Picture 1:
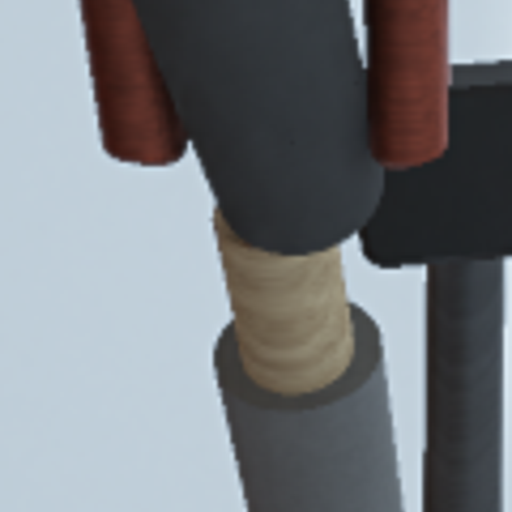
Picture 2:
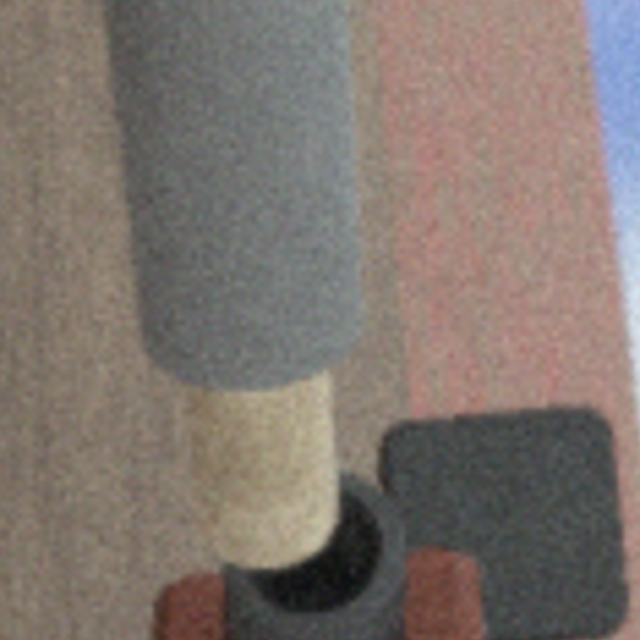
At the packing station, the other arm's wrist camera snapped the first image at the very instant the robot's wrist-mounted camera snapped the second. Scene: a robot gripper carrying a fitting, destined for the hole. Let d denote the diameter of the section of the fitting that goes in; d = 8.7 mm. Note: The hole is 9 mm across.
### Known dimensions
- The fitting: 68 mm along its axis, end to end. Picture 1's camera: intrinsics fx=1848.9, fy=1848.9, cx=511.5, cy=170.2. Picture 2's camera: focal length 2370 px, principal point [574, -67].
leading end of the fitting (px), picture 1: [272, 207]
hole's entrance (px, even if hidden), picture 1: [299, 179]
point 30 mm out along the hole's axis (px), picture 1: [347, 331]
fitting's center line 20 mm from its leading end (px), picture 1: [303, 383]
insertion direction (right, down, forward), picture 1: [-0.03, -0.43, -0.90]
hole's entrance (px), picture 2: [312, 548]
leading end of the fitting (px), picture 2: [268, 519]
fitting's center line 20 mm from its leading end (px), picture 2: [248, 268]
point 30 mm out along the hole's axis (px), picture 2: [285, 308]
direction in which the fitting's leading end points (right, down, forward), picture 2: [-0.01, 0.86, 0.51]
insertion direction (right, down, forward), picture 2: [-0.04, 0.63, 0.77]
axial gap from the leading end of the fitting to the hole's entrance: 0.0043 m
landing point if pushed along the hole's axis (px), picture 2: [273, 549]
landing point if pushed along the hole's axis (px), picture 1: [263, 182]
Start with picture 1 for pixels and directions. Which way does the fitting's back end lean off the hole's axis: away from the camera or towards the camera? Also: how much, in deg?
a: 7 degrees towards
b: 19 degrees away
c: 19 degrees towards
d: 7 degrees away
c
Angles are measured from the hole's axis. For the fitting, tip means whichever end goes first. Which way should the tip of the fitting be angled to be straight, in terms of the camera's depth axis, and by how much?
Toward the camera, 19°
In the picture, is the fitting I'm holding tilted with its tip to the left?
No
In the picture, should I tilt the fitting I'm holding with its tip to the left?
Yes
